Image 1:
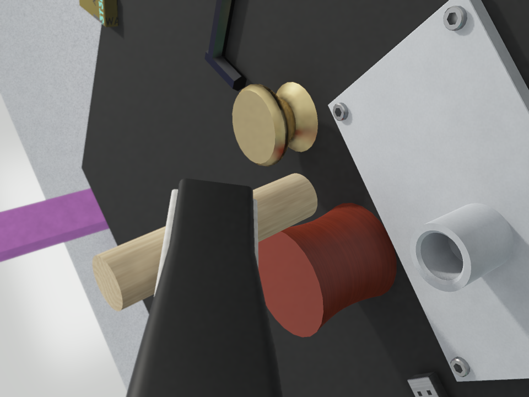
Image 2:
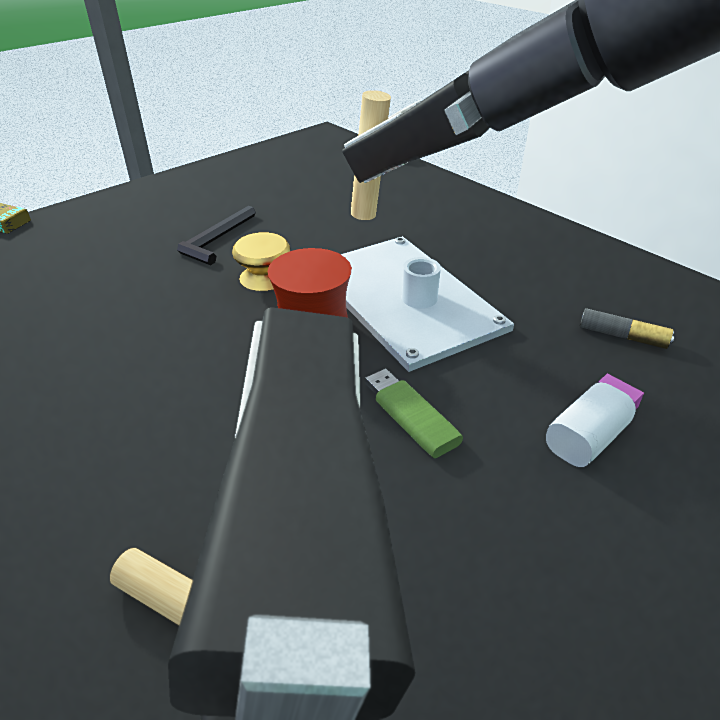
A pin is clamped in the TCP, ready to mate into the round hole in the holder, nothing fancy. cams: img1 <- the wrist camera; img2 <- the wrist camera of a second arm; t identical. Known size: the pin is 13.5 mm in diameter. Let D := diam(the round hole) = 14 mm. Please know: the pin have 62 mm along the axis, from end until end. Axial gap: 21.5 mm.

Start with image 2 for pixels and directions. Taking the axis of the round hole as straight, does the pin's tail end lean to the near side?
Yes
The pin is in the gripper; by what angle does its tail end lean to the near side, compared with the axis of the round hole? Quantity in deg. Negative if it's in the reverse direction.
2
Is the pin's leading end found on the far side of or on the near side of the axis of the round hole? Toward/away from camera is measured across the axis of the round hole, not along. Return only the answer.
Far side
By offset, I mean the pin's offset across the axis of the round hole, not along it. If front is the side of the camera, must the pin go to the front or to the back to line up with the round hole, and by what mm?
To the front, 16.6 mm.
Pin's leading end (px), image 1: [300, 195]
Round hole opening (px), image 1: [438, 257]
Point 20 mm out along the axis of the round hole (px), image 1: [390, 283]
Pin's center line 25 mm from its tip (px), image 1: [234, 225]
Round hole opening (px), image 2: [421, 266]
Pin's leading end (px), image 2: [363, 213]
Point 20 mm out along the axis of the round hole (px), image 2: [424, 233]
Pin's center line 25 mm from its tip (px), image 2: [368, 169]
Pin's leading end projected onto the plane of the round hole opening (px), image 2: [363, 249]
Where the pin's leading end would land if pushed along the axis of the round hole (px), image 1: [353, 177]
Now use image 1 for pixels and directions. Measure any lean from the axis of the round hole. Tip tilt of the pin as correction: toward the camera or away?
As correction, the tip should be tilted 4° toward the camera.
